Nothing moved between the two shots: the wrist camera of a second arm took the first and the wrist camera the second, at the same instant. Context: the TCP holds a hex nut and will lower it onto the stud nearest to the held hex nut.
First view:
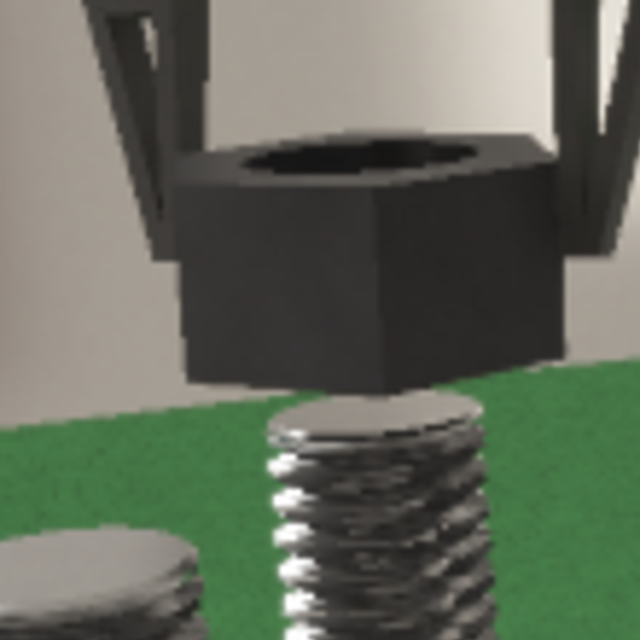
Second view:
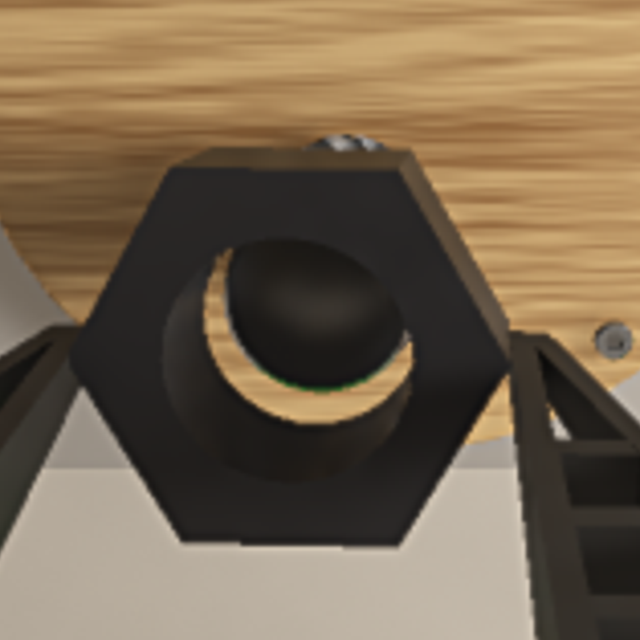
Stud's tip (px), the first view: [374, 411]
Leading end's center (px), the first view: [370, 347]
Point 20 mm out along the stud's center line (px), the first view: [359, 225]
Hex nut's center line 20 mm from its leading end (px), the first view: [360, 160]
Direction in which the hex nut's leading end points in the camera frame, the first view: [0.05, 0.94, 0.34]
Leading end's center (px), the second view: [313, 317]
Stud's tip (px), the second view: [319, 302]
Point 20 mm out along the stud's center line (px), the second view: [305, 349]
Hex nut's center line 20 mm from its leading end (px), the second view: [287, 361]
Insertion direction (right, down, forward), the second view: [-0.01, -0.24, 0.97]
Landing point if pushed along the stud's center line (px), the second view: [318, 301]
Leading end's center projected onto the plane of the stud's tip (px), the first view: [375, 411]
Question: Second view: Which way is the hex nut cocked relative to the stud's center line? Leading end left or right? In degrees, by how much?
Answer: Right, 4°
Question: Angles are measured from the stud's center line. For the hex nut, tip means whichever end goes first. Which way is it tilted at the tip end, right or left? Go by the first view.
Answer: left
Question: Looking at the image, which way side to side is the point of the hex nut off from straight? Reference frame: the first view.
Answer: Left
